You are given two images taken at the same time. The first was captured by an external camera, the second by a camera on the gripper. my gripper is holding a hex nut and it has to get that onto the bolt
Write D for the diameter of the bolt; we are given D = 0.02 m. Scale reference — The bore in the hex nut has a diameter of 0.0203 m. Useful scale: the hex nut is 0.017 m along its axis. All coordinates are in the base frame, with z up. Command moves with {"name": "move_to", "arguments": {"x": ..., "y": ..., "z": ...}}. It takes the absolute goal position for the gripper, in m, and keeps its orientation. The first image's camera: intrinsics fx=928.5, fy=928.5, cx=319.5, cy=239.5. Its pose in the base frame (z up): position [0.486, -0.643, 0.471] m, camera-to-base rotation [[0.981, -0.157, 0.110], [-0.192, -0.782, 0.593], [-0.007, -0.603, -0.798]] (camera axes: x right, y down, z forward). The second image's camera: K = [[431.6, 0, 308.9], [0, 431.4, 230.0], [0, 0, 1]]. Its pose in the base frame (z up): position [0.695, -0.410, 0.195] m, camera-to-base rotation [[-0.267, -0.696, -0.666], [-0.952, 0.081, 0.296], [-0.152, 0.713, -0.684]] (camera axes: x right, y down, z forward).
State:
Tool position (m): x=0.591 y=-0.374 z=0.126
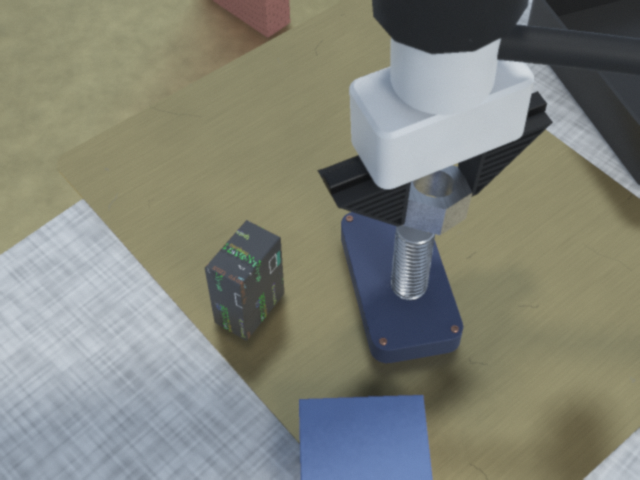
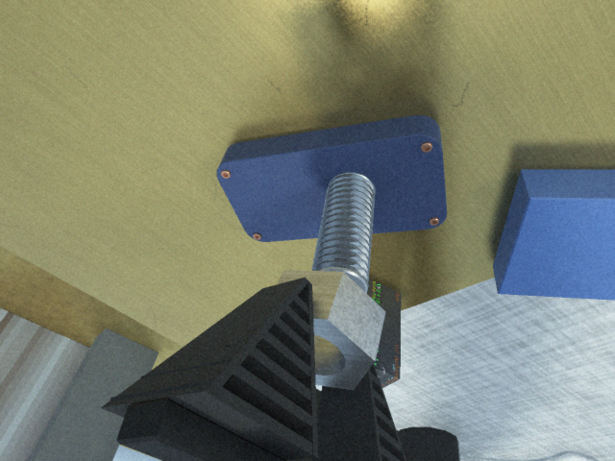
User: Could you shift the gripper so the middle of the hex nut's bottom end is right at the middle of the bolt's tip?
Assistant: {"name": "move_to", "arguments": {"x": 0.585, "y": -0.375, "z": 0.114}}
